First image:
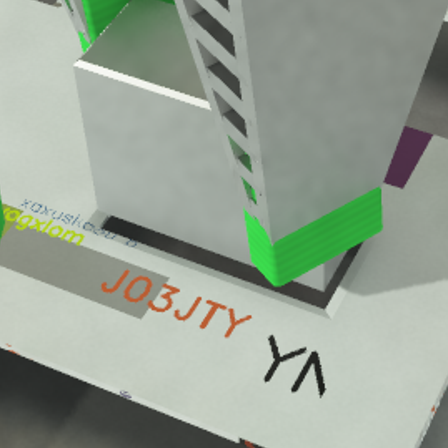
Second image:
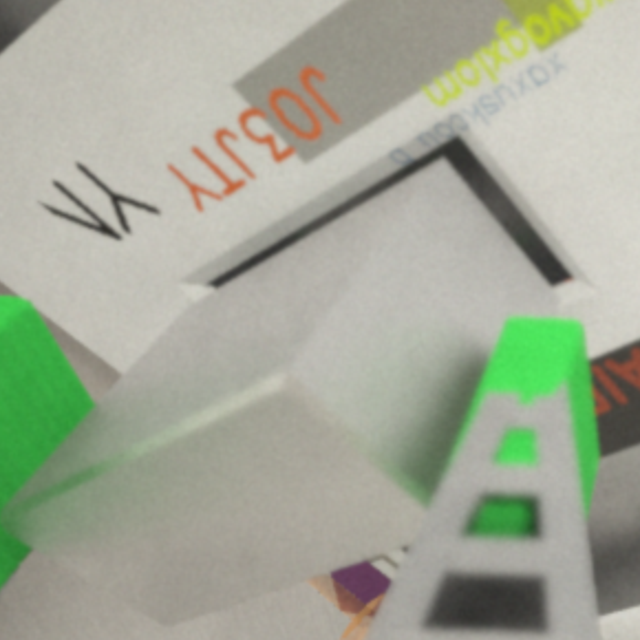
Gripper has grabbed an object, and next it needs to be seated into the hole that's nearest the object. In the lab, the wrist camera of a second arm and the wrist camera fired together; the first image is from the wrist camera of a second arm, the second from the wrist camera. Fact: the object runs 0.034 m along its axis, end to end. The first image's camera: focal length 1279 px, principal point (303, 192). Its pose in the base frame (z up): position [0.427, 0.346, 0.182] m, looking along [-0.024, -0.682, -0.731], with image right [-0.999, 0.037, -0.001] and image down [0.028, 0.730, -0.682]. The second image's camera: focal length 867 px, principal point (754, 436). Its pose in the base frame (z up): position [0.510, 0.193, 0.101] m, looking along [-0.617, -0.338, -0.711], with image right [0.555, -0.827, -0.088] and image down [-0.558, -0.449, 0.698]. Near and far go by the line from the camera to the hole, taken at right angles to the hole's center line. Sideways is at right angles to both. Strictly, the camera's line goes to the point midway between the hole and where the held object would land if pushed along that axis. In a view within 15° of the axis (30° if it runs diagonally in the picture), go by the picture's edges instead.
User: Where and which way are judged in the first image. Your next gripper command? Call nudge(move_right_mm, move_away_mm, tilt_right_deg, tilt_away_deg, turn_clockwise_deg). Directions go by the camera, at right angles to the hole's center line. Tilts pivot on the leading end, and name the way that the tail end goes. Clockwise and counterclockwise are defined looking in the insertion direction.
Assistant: nudge(0.1, 0.1, 0, 0, 0)
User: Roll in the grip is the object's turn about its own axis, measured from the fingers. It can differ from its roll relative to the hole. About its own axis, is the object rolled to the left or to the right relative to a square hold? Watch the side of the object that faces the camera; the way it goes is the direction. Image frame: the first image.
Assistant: Right
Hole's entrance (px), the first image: (235, 224)
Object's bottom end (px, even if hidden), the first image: (233, 214)
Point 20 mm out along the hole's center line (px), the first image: (229, 139)
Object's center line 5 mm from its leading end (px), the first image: (232, 193)
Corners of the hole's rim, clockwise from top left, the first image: (154, 150), (372, 223), (325, 306), (97, 224)
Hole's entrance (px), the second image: (381, 287)
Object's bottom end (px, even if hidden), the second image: (372, 299)
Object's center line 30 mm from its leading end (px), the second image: (235, 496)
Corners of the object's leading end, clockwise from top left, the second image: (200, 304), (445, 163), (554, 293), (315, 404)
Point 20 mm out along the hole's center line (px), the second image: (302, 402)
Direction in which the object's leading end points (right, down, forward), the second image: [0.09, -0.70, 0.71]
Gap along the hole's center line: 3 mm
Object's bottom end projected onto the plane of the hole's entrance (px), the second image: (381, 286)
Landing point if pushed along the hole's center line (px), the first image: (234, 224)
